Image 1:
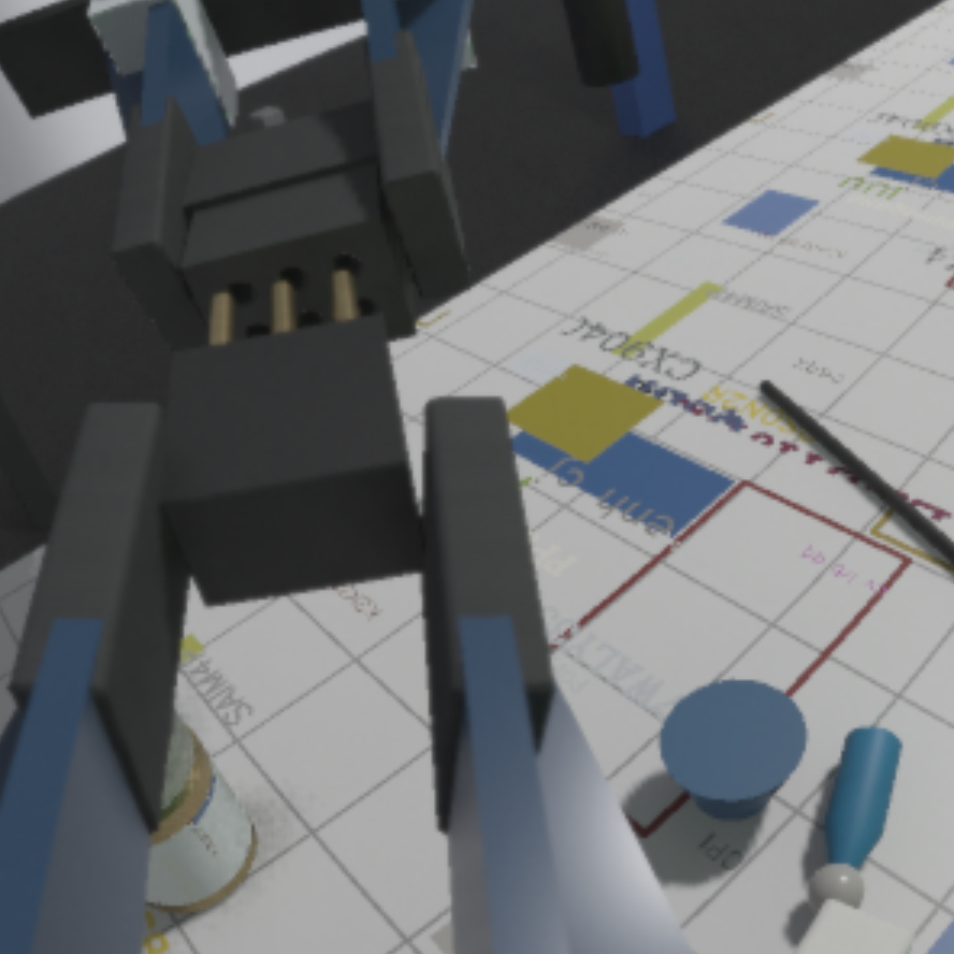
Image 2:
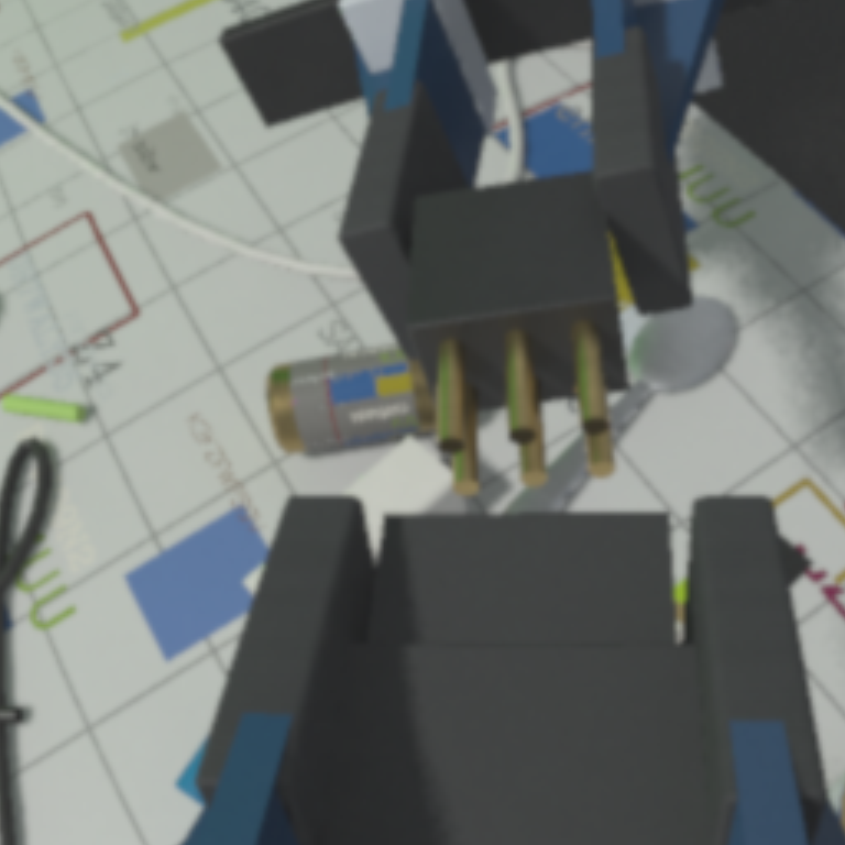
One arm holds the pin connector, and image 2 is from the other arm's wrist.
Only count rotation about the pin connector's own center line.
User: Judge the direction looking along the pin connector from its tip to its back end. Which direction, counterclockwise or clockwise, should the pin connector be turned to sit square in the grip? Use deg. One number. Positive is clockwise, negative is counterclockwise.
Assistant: -8
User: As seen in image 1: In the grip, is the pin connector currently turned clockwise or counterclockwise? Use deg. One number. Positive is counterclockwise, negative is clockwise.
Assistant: 8
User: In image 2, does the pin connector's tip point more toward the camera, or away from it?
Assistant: Toward
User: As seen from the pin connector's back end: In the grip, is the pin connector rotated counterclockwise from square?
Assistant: Yes
